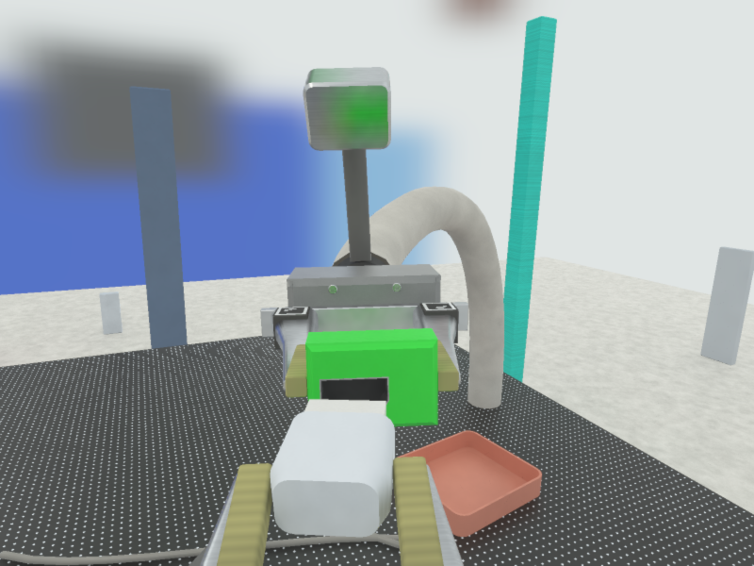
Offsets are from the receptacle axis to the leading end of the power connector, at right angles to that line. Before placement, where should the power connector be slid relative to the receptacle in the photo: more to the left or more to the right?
It should be slid more to the right.
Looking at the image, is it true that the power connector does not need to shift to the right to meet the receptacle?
No
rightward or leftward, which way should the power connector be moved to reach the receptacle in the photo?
rightward
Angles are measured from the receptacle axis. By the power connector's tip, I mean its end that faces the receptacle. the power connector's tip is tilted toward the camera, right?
yes
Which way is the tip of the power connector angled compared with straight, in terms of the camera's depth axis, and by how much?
Toward the camera, 5°
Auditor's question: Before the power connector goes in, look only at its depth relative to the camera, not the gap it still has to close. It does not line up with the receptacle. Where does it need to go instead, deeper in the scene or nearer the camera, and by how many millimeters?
Deeper in the scene, 5 mm
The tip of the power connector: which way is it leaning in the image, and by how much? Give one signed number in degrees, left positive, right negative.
-8°
